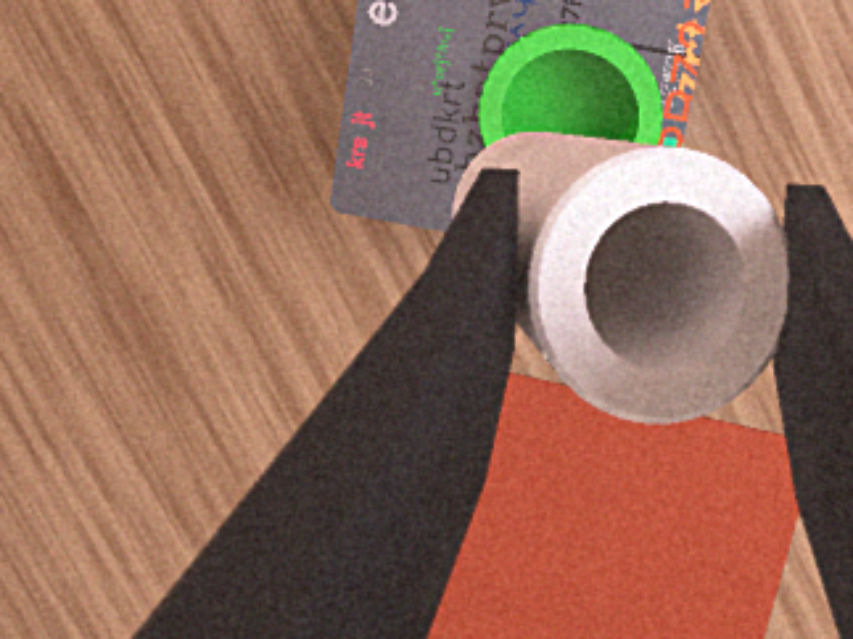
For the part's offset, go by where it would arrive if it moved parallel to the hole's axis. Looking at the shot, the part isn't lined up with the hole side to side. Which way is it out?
Left
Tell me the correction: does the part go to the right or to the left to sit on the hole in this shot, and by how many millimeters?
To the right, 2.1 millimeters
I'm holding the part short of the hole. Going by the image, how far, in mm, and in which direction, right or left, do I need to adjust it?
2.1 mm, right
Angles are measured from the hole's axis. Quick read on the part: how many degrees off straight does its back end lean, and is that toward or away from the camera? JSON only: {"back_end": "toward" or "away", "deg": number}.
{"back_end": "toward", "deg": 17}
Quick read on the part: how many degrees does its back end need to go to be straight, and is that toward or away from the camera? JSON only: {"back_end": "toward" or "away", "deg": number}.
{"back_end": "away", "deg": 17}
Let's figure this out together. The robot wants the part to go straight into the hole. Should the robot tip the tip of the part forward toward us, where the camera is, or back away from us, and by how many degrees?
Forward toward us, 17 degrees.
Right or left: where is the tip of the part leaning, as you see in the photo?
left
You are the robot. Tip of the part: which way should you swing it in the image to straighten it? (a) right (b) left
a
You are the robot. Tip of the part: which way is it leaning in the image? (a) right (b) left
b
